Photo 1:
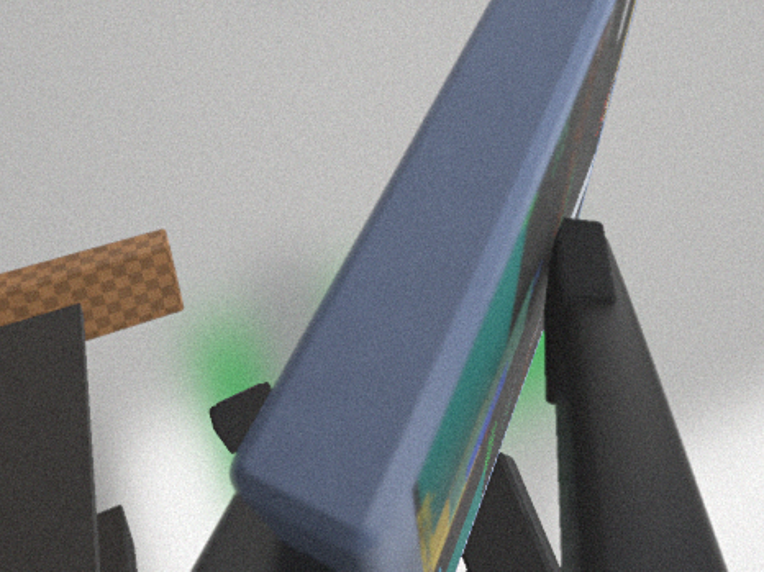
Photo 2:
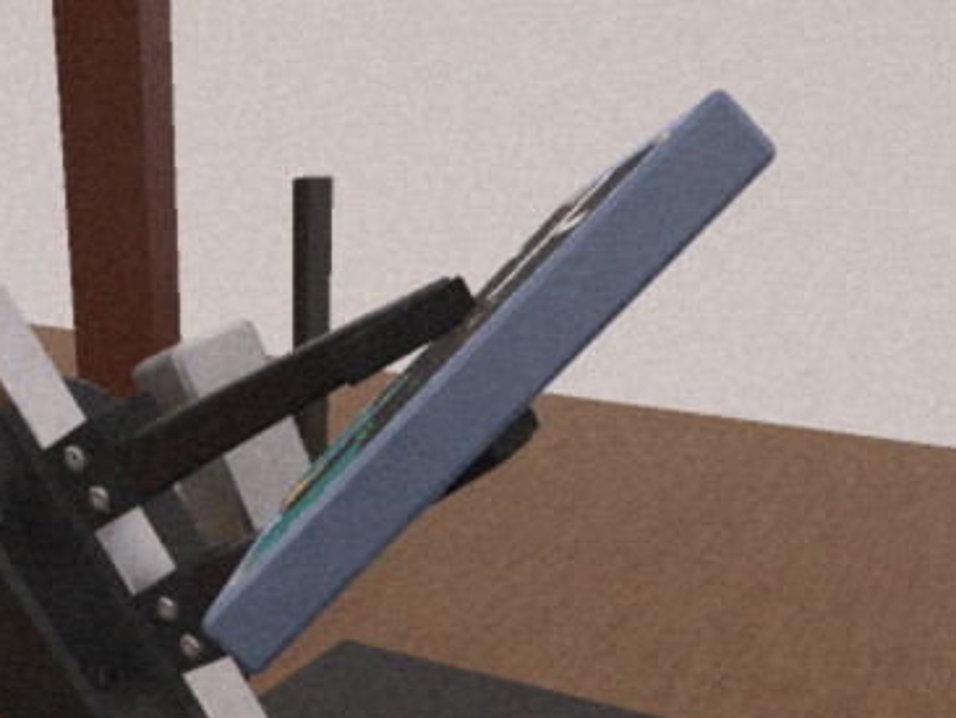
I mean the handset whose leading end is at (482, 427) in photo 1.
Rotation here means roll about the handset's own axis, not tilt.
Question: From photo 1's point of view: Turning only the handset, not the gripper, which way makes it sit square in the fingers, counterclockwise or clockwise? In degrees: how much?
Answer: counterclockwise, 16 degrees
